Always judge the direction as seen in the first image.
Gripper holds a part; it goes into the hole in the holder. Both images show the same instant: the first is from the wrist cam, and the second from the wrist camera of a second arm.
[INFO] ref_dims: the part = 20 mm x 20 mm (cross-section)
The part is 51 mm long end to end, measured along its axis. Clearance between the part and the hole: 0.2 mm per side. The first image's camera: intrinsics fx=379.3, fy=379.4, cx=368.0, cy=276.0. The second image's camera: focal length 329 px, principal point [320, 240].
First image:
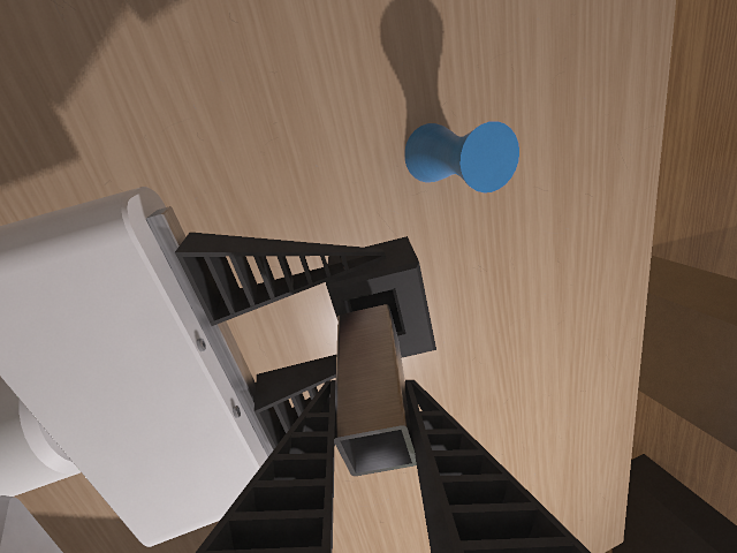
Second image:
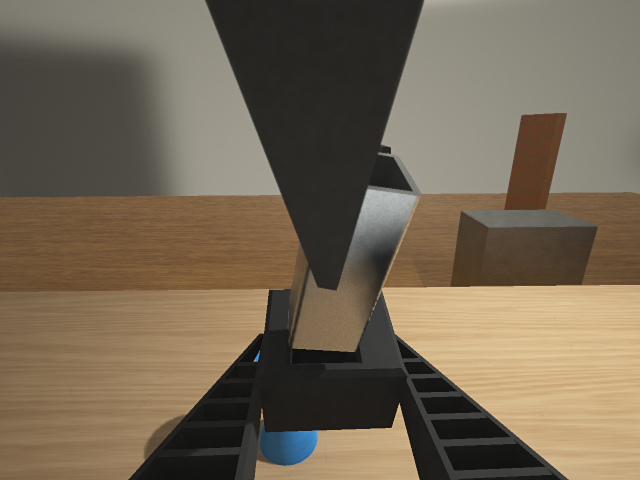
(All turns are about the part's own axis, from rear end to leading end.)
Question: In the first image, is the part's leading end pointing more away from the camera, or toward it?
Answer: Away
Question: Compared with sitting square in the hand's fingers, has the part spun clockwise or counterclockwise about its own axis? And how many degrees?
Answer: Counterclockwise, 17°
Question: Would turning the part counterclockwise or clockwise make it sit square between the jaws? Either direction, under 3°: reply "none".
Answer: Clockwise
